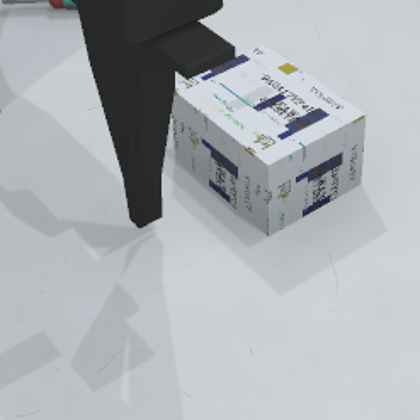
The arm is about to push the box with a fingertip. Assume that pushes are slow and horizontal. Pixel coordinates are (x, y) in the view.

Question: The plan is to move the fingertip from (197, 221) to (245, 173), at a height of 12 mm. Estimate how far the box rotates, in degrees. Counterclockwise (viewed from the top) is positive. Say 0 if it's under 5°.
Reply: 0
